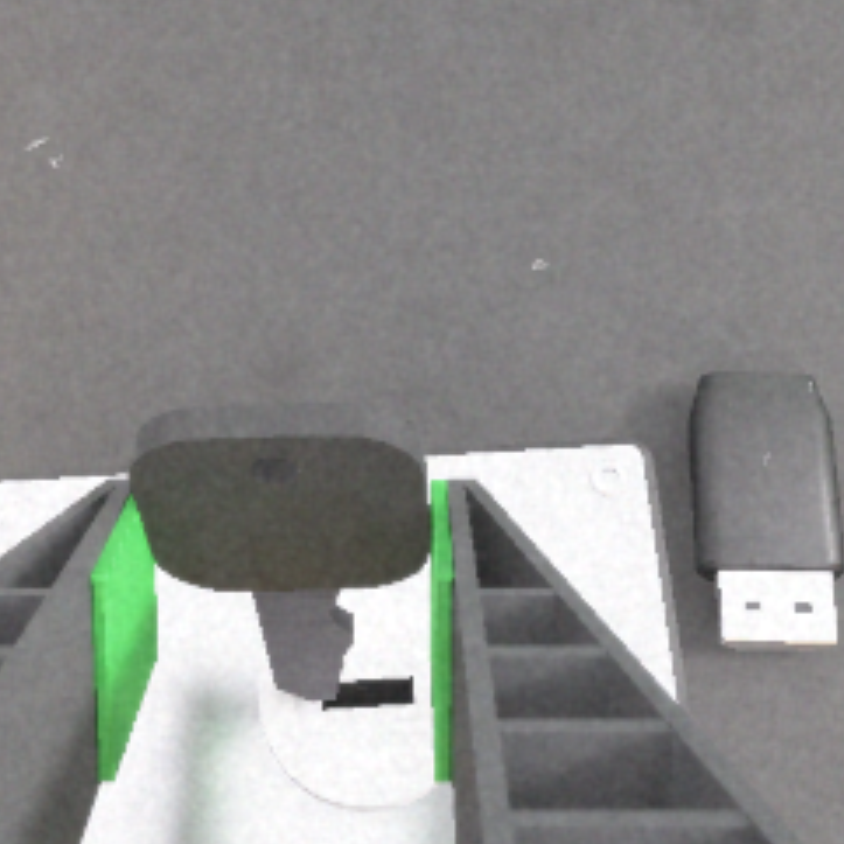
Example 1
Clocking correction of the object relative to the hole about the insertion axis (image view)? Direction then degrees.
CCW 3.9 deg
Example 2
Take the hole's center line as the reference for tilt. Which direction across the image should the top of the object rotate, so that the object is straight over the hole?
Right
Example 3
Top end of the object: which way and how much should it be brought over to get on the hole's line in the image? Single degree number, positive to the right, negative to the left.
3.7°
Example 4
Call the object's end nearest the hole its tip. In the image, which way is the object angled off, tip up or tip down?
Tip down
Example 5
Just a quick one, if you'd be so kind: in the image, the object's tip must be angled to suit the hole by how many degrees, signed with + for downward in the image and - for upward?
-13.0°
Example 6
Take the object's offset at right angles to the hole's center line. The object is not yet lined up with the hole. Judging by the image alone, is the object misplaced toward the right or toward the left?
Toward the left
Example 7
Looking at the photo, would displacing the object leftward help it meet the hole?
No
